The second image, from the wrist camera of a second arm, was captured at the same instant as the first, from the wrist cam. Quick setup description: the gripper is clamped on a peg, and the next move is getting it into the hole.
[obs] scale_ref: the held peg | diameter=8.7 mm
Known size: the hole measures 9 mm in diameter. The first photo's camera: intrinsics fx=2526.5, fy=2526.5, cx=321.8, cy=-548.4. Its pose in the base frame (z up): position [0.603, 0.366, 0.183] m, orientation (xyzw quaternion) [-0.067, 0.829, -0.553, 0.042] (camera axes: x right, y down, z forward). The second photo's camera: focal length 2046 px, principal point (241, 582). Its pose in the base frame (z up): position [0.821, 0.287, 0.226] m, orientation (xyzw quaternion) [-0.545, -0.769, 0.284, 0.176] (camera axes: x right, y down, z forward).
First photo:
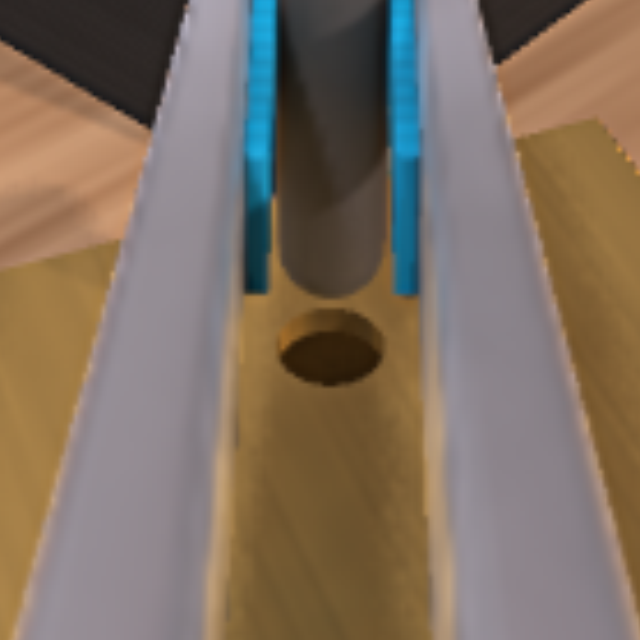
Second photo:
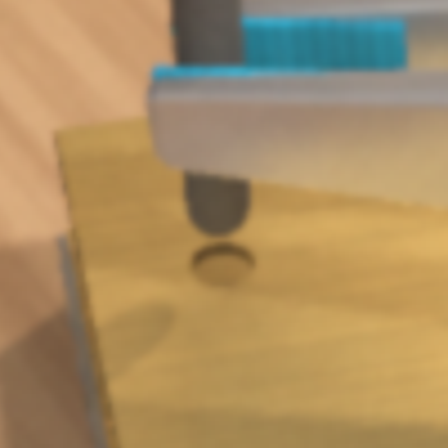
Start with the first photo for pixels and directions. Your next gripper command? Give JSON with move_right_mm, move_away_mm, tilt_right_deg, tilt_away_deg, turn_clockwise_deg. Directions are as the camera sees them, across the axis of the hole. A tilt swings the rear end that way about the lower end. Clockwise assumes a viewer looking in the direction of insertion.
{"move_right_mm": 0.0, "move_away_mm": -0.1, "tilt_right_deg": 0, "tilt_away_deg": 0, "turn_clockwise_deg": 0}
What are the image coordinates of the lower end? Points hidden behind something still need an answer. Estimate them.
(331, 284)
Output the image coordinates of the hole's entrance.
(330, 346)
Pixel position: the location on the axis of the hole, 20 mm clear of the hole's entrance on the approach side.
(331, 146)
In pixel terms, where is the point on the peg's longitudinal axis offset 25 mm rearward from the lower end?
(332, 26)
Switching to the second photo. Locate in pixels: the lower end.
(219, 229)
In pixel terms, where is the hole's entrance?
(222, 264)
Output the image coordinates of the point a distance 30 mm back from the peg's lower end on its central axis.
(208, 42)
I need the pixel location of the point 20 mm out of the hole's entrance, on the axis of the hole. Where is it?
(215, 147)
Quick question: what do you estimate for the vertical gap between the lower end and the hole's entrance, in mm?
6.2 mm
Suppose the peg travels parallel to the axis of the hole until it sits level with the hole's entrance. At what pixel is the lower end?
(221, 263)
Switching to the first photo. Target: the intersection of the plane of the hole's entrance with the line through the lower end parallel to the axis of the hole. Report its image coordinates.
(330, 345)
